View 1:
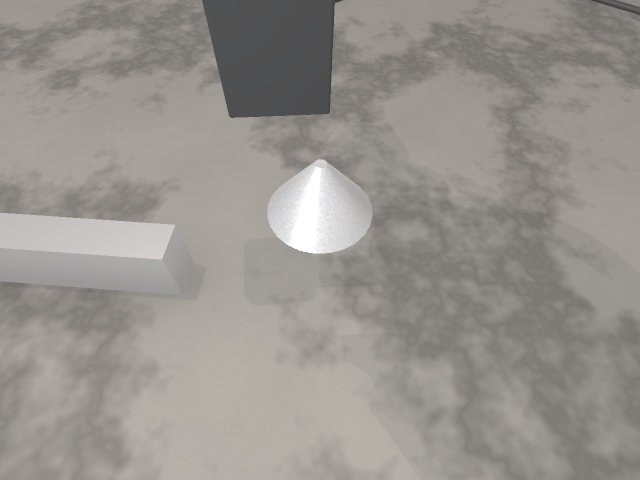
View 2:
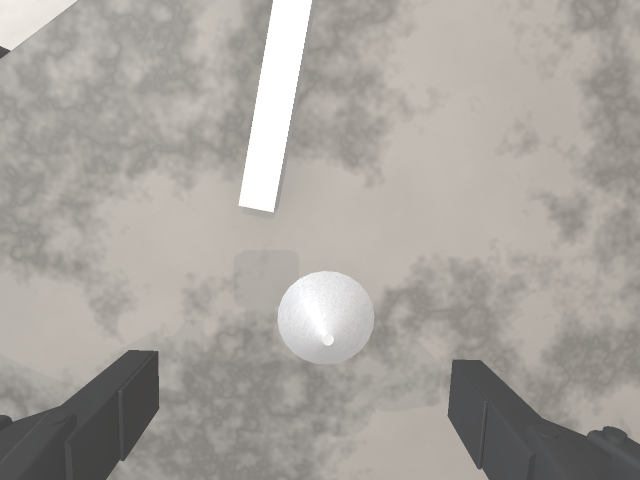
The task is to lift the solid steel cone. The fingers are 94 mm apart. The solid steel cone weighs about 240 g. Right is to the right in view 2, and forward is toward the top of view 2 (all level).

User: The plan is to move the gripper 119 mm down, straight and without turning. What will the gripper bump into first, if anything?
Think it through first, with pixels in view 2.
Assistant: Path of the gripper's tip: [305, 384] to [308, 289]
Height above the table: 109 mm to -10 mm
After 110 mm, a finger hits the table at [391, 280].
Answer: The table
